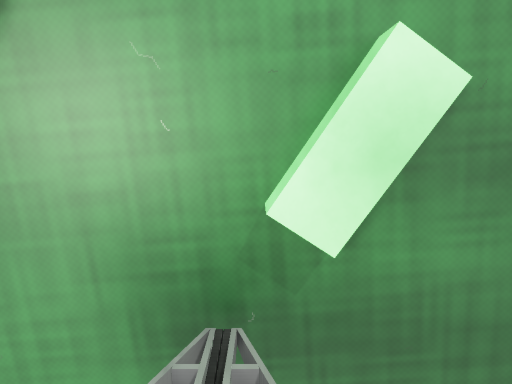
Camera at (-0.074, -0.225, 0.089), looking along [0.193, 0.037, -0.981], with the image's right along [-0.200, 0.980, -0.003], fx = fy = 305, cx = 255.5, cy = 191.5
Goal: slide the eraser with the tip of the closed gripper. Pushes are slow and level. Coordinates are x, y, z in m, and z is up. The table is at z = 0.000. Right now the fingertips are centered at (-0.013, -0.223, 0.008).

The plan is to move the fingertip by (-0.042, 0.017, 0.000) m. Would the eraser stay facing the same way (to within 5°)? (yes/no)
yes

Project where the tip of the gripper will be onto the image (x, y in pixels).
(310, 215)

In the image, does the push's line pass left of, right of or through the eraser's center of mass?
Through it

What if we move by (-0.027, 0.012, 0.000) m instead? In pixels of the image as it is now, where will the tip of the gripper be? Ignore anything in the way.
(280, 261)

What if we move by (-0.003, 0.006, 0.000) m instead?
(246, 331)

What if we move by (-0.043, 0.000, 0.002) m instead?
(252, 200)
